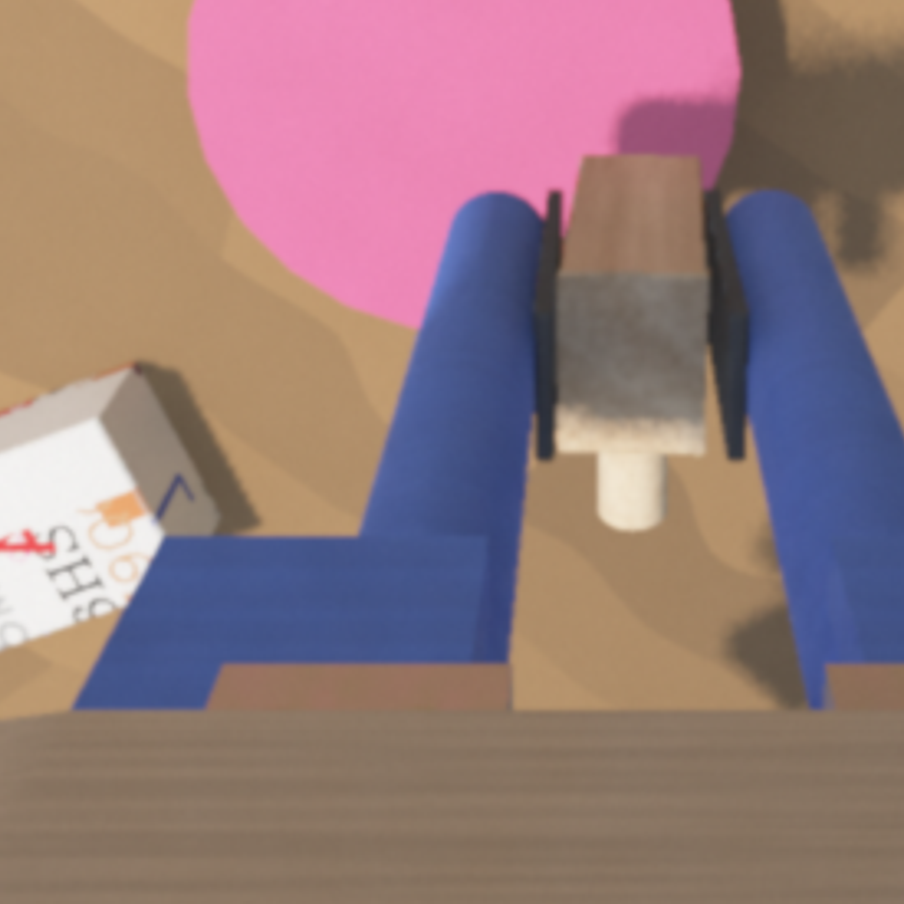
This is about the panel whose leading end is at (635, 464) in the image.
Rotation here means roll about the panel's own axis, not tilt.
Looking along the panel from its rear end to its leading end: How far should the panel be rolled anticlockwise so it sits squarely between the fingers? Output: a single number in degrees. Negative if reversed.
2
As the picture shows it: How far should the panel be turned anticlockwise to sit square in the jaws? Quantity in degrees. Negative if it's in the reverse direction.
2
